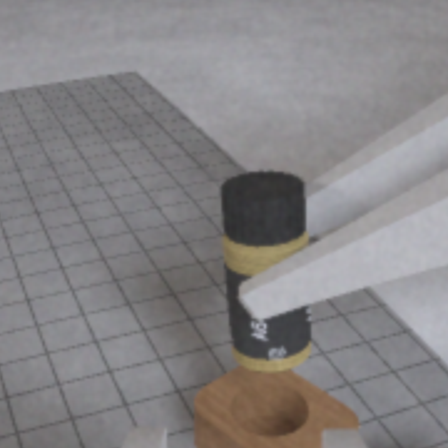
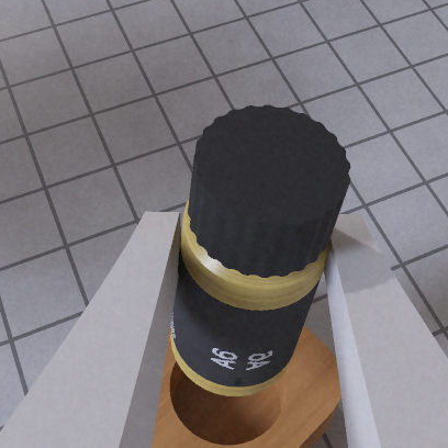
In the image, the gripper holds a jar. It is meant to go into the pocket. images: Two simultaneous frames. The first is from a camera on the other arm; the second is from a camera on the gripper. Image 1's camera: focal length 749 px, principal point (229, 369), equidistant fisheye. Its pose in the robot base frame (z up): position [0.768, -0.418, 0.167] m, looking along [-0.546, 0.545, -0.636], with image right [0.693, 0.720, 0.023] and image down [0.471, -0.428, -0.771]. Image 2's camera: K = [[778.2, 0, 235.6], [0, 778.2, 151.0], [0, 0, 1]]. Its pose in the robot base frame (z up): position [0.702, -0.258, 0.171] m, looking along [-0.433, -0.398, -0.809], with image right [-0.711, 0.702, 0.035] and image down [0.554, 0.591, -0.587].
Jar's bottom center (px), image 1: (271, 354)
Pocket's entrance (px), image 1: (269, 408)
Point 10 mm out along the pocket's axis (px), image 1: (271, 383)
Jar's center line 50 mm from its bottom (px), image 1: (262, 186)
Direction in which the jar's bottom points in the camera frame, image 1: [0.07, 0.82, 0.57]
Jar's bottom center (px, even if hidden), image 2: (231, 342)
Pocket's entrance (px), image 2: (228, 385)
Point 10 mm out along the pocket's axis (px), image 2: (229, 367)
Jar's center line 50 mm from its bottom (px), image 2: (272, 163)
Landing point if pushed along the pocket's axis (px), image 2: (228, 382)
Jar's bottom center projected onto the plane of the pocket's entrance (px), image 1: (267, 408)
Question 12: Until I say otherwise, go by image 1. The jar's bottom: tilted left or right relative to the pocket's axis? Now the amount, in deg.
Right, 5.9°
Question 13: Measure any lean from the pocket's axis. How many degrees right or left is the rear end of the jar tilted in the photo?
5.9° left.
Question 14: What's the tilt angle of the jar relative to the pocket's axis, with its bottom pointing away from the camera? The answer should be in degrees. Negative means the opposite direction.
-4.1
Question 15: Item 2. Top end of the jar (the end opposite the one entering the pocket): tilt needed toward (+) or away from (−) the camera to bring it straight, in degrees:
4.1°
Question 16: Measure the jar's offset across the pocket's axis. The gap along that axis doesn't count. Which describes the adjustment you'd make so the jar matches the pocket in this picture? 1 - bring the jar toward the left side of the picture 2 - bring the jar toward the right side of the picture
2
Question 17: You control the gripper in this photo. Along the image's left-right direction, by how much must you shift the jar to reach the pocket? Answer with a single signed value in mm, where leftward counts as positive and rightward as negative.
-0.6 mm
